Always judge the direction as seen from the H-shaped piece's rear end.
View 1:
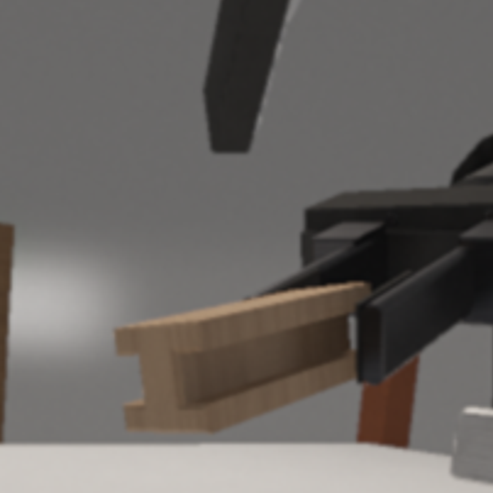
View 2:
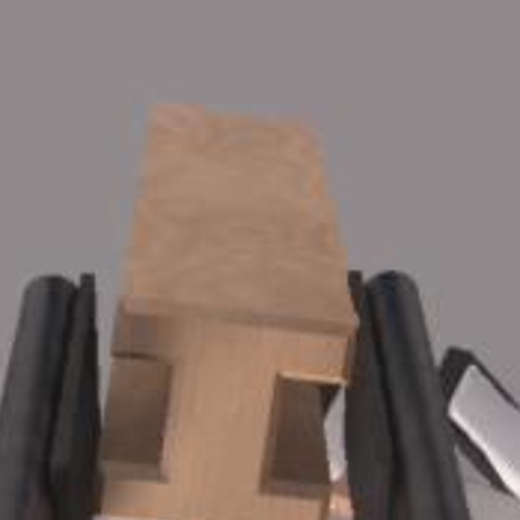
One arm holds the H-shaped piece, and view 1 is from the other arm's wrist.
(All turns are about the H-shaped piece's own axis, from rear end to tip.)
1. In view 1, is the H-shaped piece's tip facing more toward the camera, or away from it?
Toward

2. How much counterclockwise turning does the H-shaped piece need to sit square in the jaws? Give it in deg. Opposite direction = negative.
8
